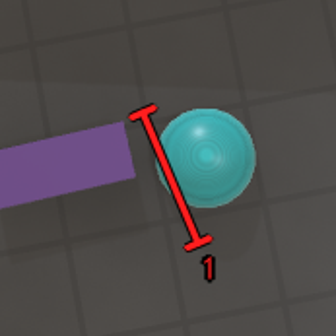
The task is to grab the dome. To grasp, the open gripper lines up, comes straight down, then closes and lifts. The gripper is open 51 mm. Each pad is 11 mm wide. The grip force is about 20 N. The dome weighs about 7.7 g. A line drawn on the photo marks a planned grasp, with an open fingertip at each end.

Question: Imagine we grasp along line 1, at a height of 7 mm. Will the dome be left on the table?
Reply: Yes
